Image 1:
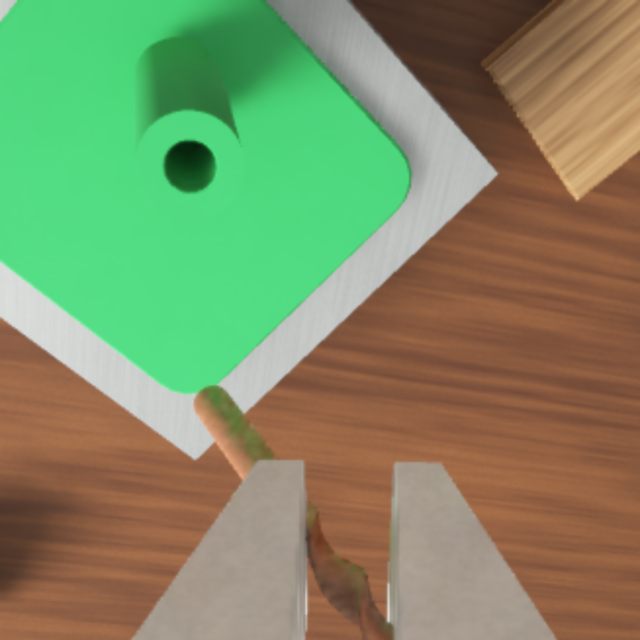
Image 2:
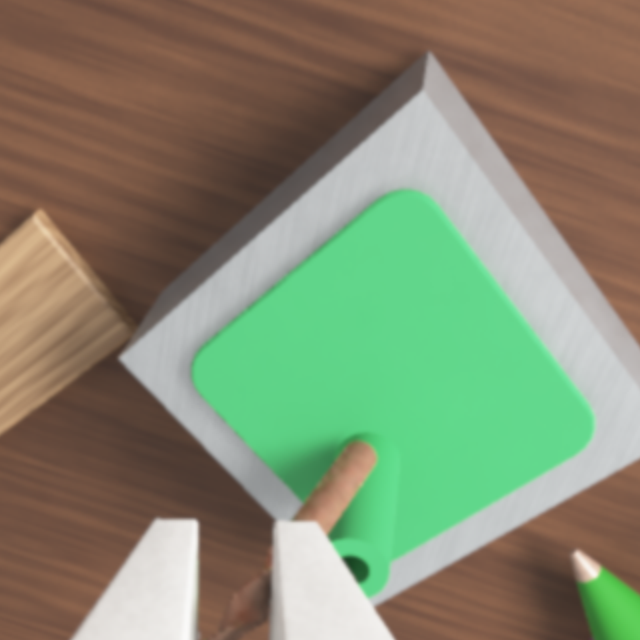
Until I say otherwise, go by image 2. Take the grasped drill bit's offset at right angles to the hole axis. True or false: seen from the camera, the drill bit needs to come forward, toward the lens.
False
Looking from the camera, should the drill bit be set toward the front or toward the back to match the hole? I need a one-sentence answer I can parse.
It should be set toward the back.
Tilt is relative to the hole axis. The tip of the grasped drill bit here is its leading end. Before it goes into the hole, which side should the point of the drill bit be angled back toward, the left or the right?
It should be angled back toward the left.
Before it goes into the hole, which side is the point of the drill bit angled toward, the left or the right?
It's angled toward the right.
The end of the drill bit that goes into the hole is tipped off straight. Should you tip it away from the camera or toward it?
away
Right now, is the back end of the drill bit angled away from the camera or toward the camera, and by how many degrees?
Away from the camera, 2 degrees
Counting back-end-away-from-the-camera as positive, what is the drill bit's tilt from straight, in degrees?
2 degrees
